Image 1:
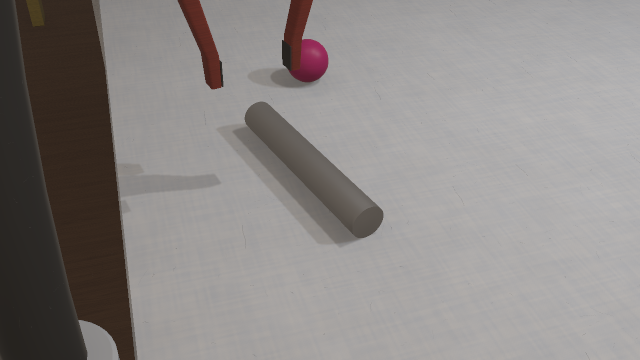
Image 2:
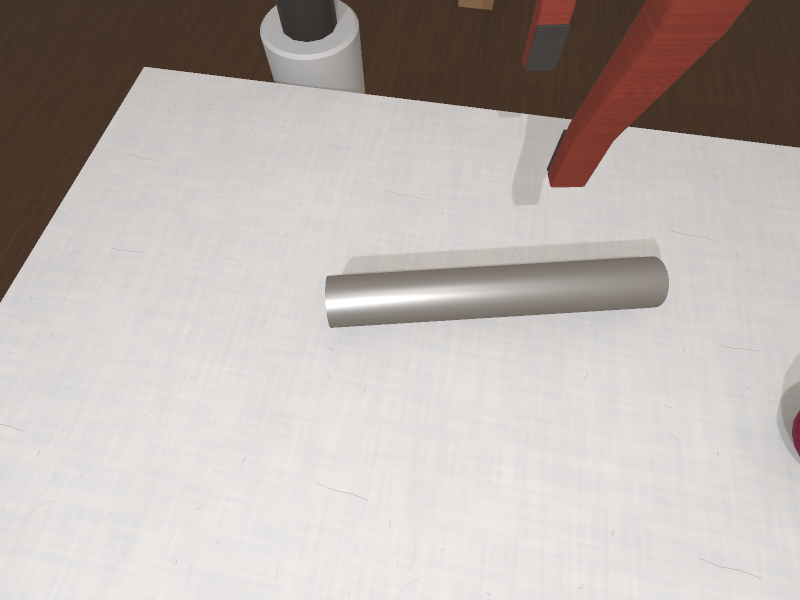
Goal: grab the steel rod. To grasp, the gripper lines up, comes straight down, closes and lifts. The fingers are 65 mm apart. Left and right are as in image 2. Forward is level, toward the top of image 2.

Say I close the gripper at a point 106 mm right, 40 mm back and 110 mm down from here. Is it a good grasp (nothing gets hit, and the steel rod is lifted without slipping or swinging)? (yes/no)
no
